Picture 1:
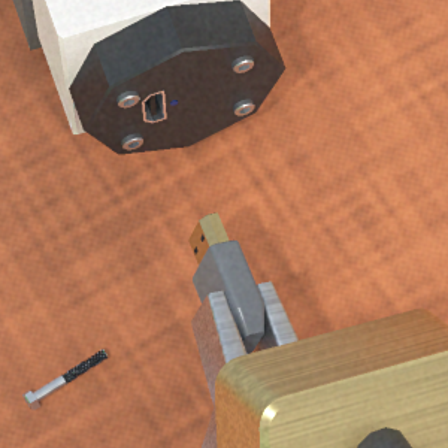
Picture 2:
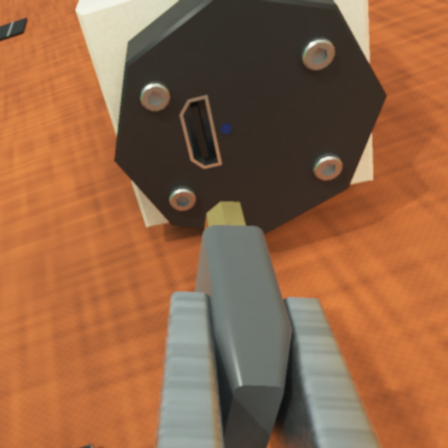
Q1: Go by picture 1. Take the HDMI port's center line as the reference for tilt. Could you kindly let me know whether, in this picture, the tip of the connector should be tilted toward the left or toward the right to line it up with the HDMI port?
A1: The tip should be tilted toward the right.

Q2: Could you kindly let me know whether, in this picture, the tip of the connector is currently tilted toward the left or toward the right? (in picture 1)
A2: The tip is tilted toward the left.

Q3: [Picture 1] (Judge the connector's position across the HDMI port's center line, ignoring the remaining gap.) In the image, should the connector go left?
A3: Yes

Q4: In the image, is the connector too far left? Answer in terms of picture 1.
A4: No

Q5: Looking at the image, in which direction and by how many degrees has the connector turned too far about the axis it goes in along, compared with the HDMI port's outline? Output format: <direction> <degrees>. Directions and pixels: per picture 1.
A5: clockwise 18

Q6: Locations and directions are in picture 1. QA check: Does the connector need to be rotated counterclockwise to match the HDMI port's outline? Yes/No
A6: Yes

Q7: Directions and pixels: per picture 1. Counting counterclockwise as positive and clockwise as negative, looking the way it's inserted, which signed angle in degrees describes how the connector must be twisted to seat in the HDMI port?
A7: 18°
